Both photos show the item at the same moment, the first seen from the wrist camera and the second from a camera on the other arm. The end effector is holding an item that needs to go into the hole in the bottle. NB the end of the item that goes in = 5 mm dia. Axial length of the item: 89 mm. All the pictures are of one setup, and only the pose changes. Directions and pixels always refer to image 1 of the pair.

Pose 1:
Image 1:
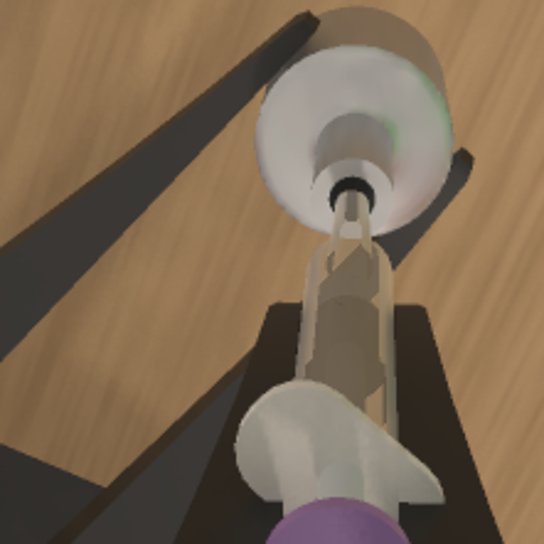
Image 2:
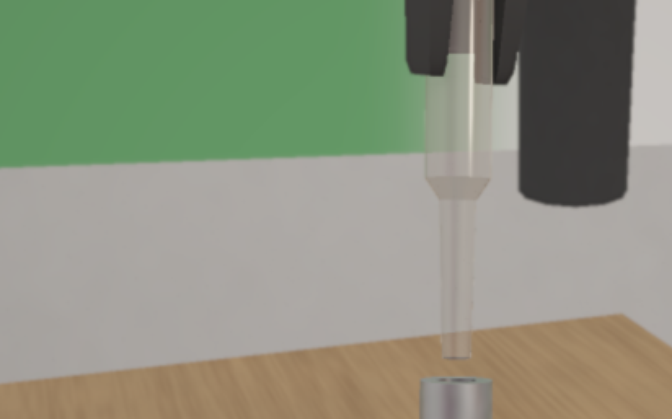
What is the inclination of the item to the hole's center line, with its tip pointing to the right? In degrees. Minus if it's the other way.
0
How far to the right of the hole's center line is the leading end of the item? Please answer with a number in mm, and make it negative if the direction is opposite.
0.0
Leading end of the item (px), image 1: [352, 206]
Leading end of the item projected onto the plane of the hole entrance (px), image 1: [352, 199]

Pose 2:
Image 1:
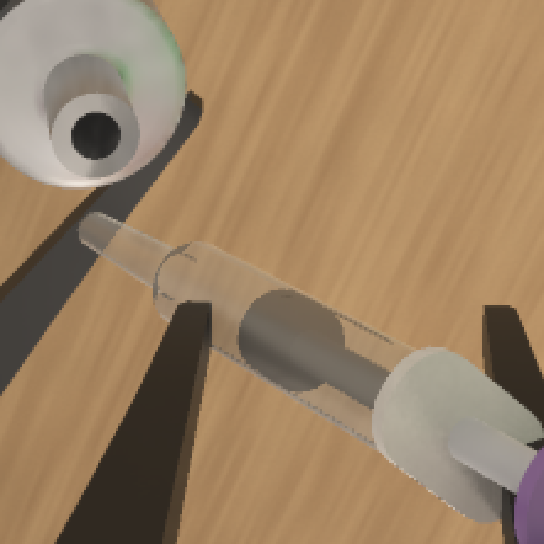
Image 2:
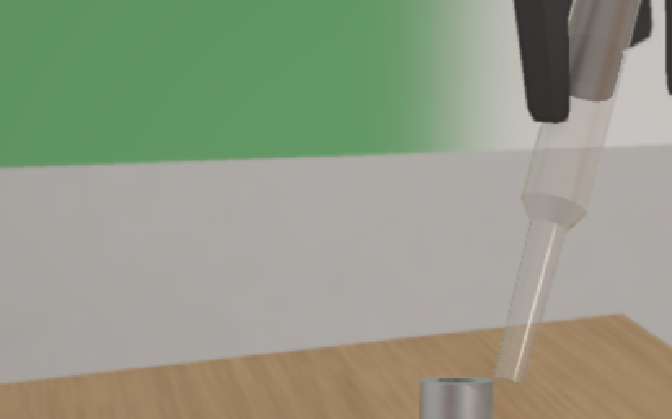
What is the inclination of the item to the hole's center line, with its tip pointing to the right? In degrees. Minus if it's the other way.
-20
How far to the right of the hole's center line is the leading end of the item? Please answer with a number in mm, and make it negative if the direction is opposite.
-2.8
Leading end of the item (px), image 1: [94, 229]
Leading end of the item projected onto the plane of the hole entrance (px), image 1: [93, 227]

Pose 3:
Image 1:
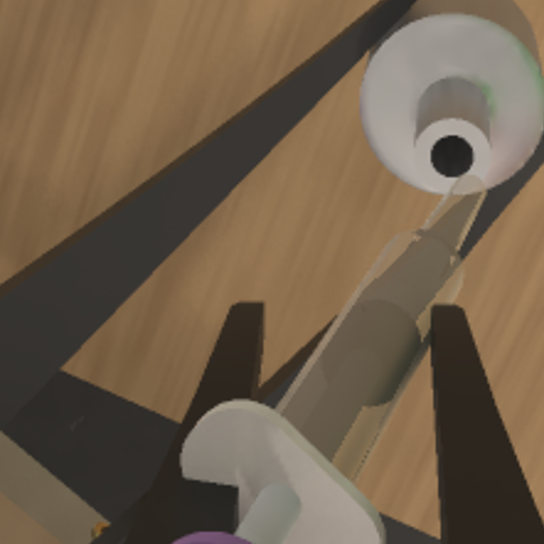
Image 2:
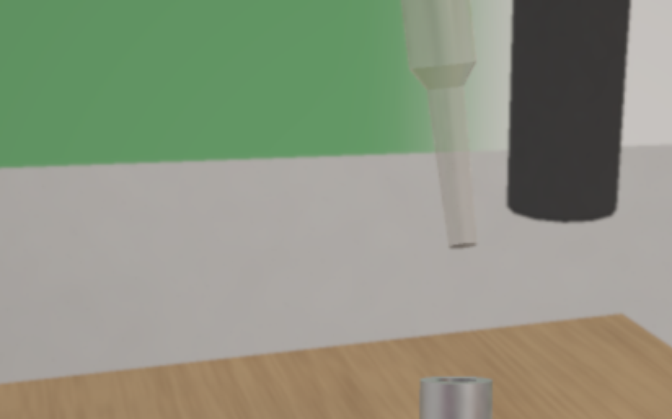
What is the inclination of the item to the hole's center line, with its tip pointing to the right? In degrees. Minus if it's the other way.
12
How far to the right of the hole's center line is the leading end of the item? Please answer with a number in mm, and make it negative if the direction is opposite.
2.2
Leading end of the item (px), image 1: [469, 190]
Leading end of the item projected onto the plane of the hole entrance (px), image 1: [468, 147]

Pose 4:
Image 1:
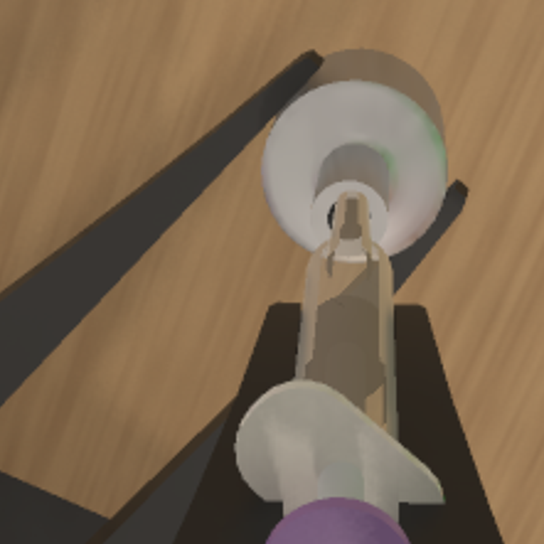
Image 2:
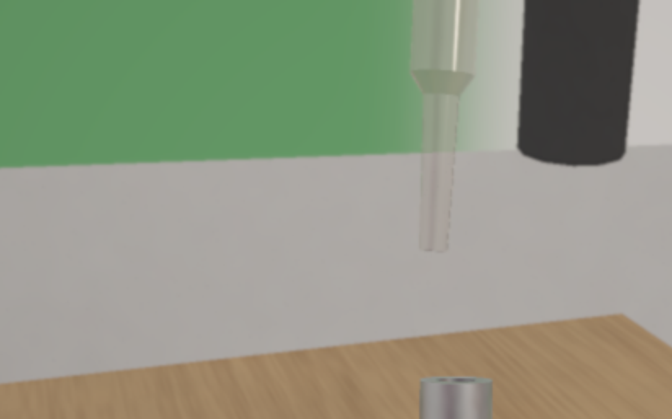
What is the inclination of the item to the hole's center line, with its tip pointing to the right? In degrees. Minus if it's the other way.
-1
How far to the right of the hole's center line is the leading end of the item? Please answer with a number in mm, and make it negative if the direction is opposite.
1.0
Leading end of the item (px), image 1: [352, 206]
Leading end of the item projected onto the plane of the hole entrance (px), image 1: [356, 172]
